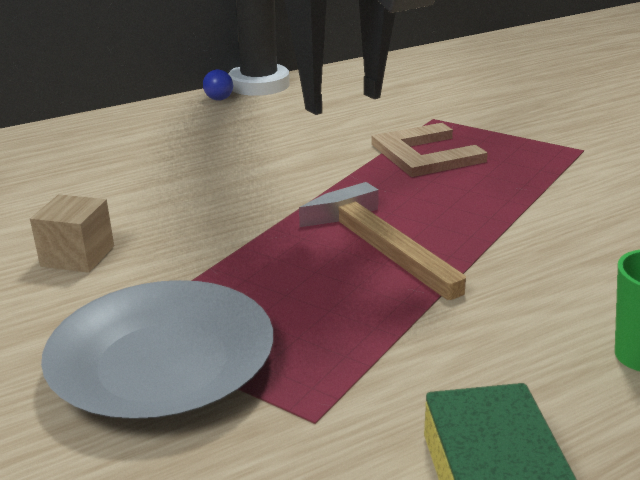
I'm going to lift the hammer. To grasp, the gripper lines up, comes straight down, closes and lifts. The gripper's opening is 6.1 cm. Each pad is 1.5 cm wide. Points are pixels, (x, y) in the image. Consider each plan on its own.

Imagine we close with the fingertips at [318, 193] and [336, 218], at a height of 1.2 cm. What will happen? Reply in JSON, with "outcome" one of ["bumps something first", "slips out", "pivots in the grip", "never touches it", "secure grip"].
{"outcome": "secure grip"}

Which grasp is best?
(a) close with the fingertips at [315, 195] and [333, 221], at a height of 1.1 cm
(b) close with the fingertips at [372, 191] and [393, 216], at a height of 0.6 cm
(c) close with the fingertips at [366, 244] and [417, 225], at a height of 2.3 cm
(a)

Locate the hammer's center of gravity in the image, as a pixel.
[349, 208]

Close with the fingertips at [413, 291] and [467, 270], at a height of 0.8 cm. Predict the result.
It swings in the fingers, since they grip too far from its center of mass.

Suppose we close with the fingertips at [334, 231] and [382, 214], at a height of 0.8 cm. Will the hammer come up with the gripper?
Yes.
